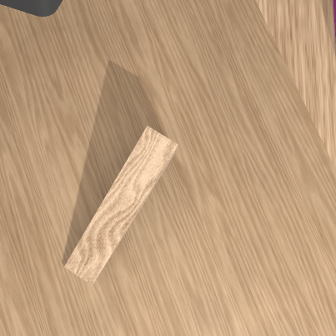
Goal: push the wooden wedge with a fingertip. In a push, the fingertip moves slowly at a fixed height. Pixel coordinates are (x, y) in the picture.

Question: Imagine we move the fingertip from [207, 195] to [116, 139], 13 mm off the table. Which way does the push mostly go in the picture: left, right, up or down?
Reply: left

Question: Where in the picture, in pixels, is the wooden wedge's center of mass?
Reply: [131, 189]

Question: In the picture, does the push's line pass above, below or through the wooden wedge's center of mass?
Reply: Above it

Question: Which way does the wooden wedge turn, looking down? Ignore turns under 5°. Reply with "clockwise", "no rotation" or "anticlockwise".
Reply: anticlockwise
